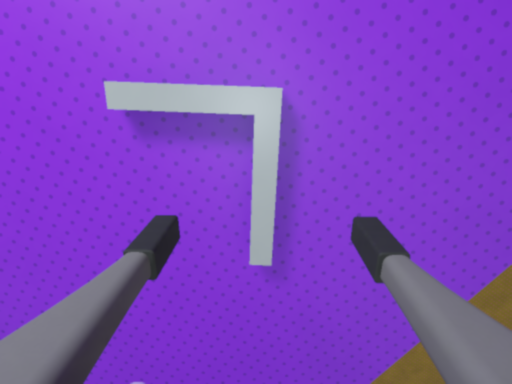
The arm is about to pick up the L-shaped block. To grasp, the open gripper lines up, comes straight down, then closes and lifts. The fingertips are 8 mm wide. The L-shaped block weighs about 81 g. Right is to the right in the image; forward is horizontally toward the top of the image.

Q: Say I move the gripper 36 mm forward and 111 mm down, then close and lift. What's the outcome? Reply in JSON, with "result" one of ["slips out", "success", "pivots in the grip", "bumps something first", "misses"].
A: {"result": "bumps something first"}

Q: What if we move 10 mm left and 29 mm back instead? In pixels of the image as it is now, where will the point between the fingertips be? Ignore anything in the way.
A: (240, 285)

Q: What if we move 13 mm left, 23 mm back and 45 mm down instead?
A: (241, 227)
